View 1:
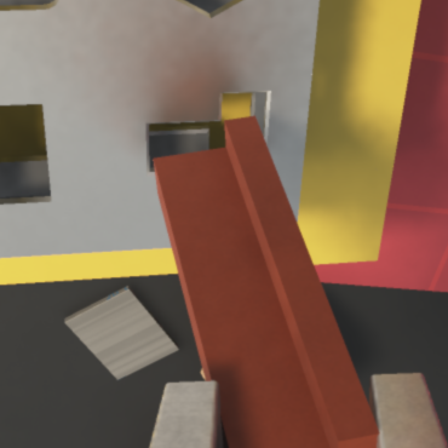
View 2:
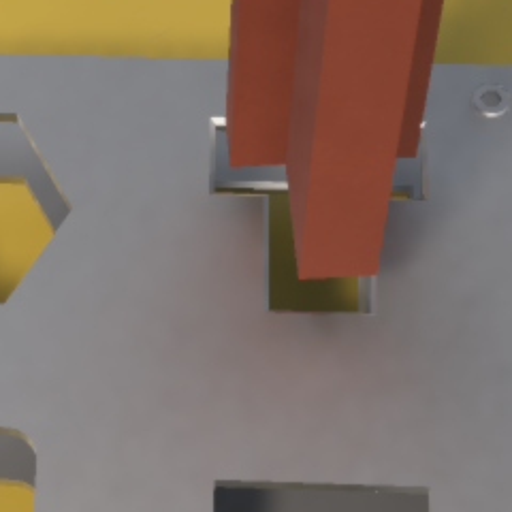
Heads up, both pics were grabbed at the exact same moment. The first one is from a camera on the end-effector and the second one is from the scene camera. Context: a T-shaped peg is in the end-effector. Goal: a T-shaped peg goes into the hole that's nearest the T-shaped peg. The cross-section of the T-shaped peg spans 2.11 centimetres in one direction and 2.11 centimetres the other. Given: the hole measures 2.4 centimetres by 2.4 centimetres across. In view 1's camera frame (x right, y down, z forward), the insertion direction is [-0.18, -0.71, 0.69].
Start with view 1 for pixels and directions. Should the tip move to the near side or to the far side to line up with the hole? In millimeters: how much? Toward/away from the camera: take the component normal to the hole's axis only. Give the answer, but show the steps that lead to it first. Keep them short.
View 1: tip at (206, 168), hole at (207, 147)
View 2: tip at (327, 194), hole at (319, 214)
Let g be the gap along the axis, d the offset away from view 1's camera, and s the offset to the right in view 1
s ≈ -1.2 mm
In view 1 it looks 4.0 mm out along the axis: 0.56 g + 0.83 d = 4.0
In view 2 it looks 0.6 mm across the axis (right is positive): 0.94 d - 0.34 s = 0.6
Solving: g = 6.8 mm, d = 0.2 mm
=> near side, 0.2 mm
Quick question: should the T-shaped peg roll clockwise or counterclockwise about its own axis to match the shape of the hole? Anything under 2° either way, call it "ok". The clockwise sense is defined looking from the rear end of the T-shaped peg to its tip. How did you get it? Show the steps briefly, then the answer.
Across its tip, its midline runs from (155, 176) to (257, 160)
Matched to the hole, that would run from (155, 172) to (257, 164)
So it's rolled about 5° counterclockwise
=> clockwise
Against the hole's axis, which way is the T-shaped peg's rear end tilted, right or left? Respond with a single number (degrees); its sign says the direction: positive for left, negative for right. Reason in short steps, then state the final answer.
Tip at (206, 168)
50 mm back along its center line: (258, 331)
If it were straight, that would be at (246, 332)
The difference has a component of 12.1 px right
At about 5.8 px/mm, that's 12.1 / 5.8 = 2.1 mm
Its rear end leans asin(2.1 / 50) = 2° that way, so its tip points left
=> -2
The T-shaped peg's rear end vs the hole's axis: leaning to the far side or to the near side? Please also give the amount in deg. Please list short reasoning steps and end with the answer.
If it were straight, the T-shaped peg would be seen about 35° from end-on
It's seen about 35° from end-on
Its rear end leans 35 - 35 = 0°
=> 0°
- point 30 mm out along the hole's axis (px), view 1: (229, 235)
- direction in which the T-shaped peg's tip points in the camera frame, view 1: [-0.22, -0.70, 0.68]
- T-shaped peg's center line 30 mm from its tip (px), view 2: (345, 43)
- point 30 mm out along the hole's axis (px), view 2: (336, 79)
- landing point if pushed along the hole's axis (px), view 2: (323, 223)
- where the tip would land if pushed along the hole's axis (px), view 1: (202, 149)
